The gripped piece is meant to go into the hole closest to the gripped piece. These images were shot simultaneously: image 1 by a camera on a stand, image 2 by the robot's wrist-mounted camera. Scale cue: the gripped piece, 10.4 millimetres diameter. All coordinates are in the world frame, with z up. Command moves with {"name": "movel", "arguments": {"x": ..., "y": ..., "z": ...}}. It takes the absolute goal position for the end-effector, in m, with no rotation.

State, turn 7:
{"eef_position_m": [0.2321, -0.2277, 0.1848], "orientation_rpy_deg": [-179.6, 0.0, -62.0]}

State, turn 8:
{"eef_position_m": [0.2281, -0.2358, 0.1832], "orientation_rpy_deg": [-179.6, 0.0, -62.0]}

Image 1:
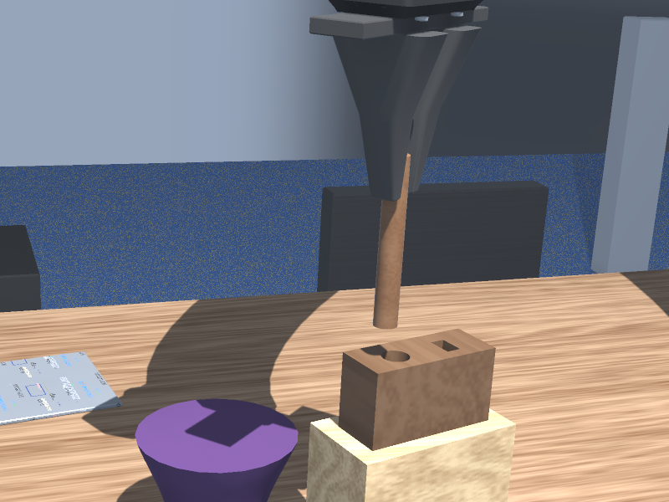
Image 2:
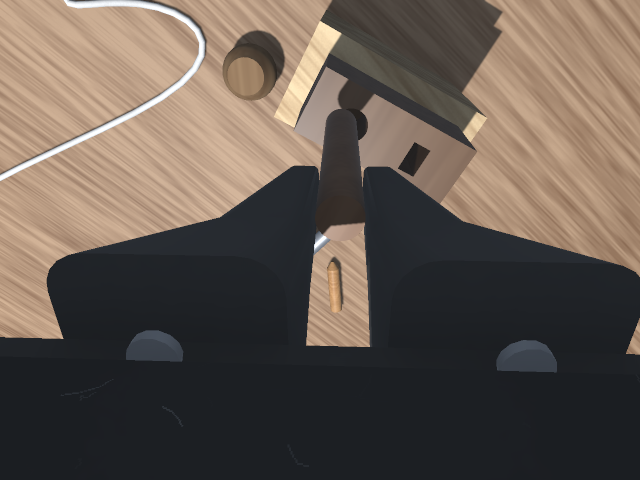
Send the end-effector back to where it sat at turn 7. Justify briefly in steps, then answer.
Now at [0.2281, -0.2358, 0.1832]
Move by [0.0040, 0.0081, 0.0016]
x: 0.2281 + 0.0040 = 0.2321
y: -0.2358 + 0.0081 = -0.2277
z: 0.1832 + 0.0016 = 0.1848
Answer: {"name": "movel", "arguments": {"x": 0.2321, "y": -0.2277, "z": 0.1848}}
